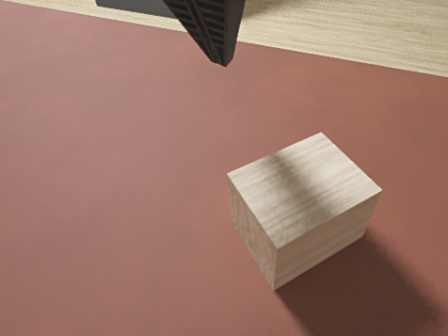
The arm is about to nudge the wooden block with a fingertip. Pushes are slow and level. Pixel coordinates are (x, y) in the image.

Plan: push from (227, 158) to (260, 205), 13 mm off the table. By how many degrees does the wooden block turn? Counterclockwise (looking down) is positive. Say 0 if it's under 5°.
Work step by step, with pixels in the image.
In the image, it goes mostly down.
The center of mass is at (298, 207). Projected to the push's height, it's at (297, 213).
The push's line passes left of the center of mass.
Pushing down, left of the center of mass, turns it counterclockwise.
Answer: 34
